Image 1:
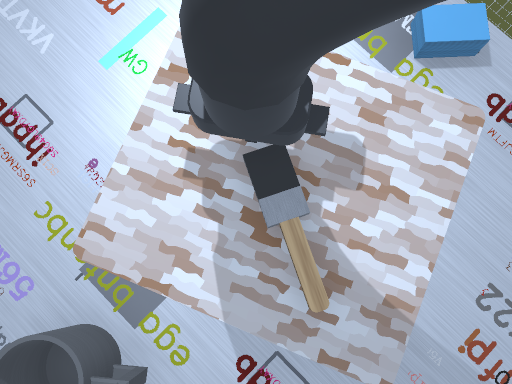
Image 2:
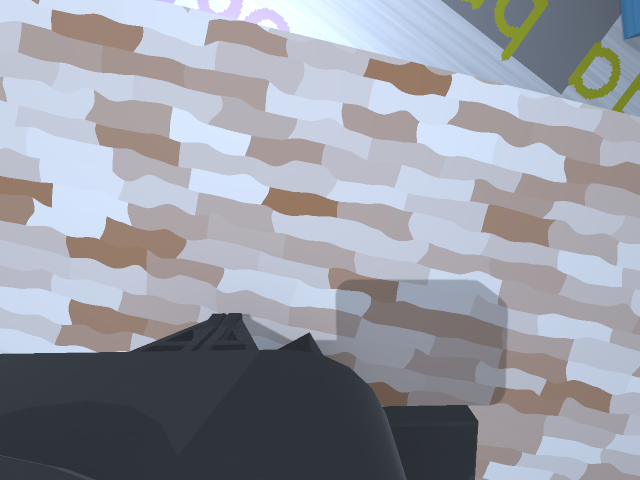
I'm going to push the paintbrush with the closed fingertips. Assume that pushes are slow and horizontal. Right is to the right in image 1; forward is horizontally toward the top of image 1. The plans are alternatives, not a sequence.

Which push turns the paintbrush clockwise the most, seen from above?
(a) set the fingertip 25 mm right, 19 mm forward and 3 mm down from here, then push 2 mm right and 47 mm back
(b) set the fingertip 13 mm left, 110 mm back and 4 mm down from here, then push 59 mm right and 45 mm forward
(b)
